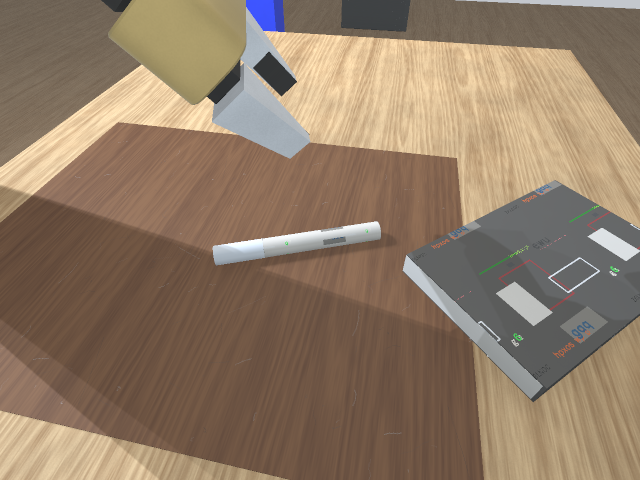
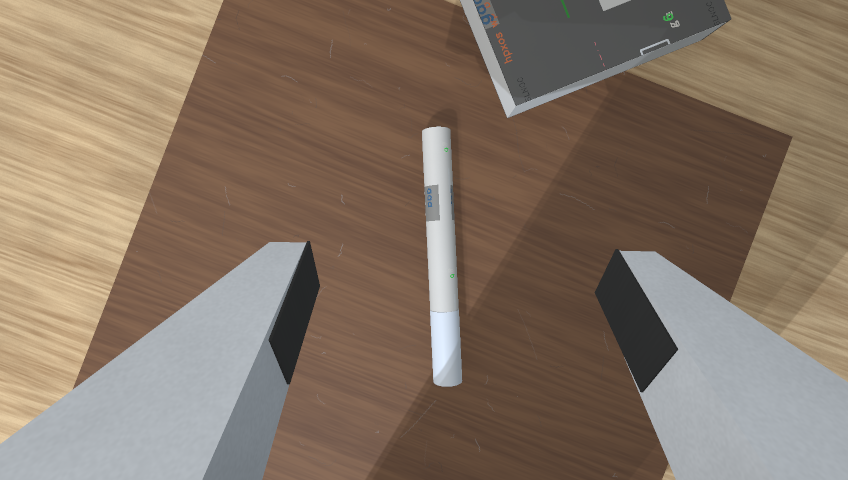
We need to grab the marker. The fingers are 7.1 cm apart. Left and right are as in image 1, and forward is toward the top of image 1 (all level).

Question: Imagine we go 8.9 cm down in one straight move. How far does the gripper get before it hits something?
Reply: All the way
